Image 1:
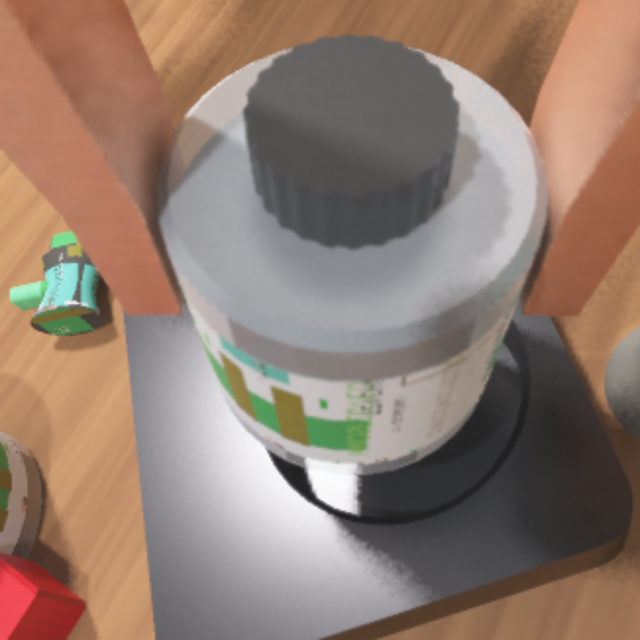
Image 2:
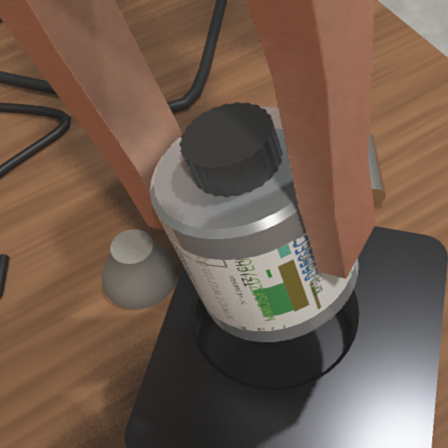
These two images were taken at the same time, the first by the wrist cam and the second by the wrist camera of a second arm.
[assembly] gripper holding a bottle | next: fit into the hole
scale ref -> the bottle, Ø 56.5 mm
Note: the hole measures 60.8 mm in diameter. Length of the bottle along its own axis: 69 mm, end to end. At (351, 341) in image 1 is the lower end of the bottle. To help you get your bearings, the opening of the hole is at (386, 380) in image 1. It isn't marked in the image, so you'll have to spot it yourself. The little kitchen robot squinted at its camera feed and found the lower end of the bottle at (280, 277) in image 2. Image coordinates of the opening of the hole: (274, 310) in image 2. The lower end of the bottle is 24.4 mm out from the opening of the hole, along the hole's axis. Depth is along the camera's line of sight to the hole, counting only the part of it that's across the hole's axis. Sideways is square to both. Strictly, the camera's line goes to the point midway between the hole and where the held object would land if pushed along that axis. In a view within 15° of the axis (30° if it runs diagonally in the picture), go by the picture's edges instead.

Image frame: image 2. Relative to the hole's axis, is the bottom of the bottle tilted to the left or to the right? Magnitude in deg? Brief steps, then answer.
Bottom at (280, 277)
50 mm back along its center line: (243, 179)
If it were straight, that would be at (281, 189)
The difference has a component of 38.3 px to the left
At about 3.28 px/mm, that's 38.3 / 3.28 = 11.7 mm
Its tail end leans asin(11.7 / 50) = 14° that way, so its bottom points to the right
Answer: right, 14°
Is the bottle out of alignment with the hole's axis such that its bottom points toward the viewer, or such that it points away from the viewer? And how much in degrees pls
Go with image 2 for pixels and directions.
toward, 6°
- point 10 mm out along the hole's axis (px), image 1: (377, 363)
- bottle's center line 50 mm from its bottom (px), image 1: (351, 196)
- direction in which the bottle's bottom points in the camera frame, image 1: [0.02, 0.54, 0.84]
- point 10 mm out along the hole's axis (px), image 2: (274, 296)
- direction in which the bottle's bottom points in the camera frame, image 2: [0.21, 0.68, 0.71]
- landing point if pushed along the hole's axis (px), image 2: (280, 310)
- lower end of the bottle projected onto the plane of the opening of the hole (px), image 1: (378, 384)
